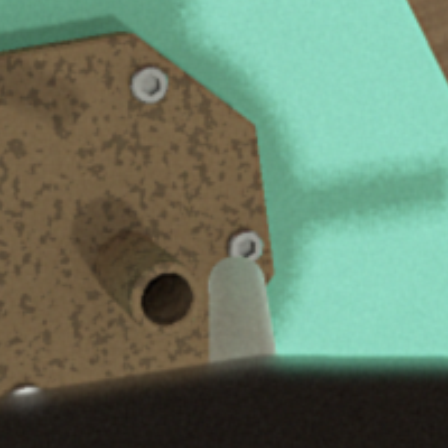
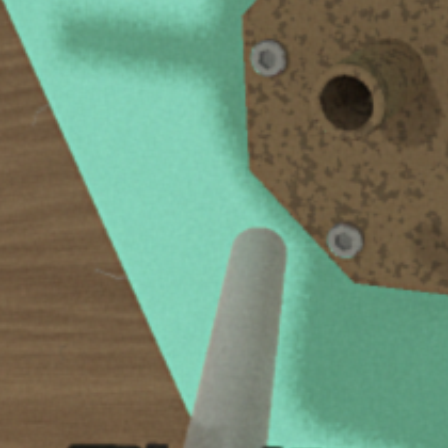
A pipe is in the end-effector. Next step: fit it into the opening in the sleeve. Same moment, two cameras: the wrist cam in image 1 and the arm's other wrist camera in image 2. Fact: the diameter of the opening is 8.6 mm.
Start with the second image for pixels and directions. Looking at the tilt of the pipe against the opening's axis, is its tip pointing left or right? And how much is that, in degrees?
Left, 20°

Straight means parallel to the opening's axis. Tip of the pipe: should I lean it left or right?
Right.

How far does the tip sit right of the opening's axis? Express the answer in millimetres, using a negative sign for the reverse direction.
0.0

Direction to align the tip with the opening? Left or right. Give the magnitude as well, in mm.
0.0 mm

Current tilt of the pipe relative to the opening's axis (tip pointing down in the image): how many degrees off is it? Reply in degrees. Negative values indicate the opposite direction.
-1

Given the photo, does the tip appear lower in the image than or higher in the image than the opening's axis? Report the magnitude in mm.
Lower, 11.7 mm

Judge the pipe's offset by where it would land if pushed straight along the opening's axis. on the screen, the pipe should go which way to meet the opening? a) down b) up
b
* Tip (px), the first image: (236, 282)
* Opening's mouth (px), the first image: (167, 299)
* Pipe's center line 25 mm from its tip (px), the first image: (242, 355)
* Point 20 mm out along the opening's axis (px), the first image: (212, 338)
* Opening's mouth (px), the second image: (345, 103)
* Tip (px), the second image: (259, 253)
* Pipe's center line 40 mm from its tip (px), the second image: (229, 426)
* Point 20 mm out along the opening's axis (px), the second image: (295, 137)
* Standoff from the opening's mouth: 32.6 mm
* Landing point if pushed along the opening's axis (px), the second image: (345, 177)
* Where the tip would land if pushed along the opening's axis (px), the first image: (158, 228)
